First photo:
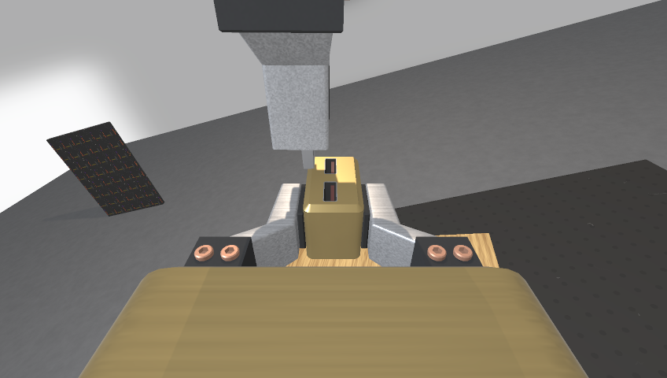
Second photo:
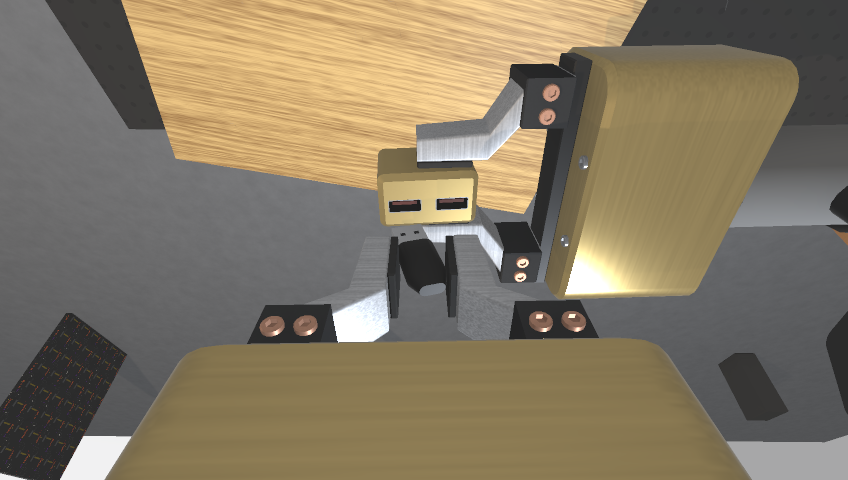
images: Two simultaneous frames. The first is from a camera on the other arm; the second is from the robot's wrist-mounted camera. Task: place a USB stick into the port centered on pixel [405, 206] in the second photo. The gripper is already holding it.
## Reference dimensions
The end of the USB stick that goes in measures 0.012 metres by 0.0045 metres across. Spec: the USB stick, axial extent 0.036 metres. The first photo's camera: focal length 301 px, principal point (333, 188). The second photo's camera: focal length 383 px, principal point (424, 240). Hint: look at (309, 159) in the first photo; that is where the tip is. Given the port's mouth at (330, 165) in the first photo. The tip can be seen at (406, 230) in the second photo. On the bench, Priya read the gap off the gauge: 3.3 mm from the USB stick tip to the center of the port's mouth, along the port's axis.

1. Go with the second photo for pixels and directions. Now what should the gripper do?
Tilt the USB stick's tail end 11° left, pivoting on its tip. Shift the USB stick 9.1 mm closer to the camera. Then push it straight in.

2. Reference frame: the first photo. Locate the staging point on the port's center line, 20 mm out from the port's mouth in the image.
(330, 124)

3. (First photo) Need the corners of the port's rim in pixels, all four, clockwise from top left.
(325, 158), (335, 158), (336, 173), (324, 173)

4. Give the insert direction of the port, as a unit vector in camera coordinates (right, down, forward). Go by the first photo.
[0.00, 0.80, 0.60]

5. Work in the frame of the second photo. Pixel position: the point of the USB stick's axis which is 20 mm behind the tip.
(419, 260)

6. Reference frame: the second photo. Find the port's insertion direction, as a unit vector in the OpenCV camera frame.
[-0.08, -0.56, 0.83]

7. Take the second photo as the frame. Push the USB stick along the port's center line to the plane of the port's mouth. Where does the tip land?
(406, 225)

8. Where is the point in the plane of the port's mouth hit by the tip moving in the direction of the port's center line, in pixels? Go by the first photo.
(310, 166)
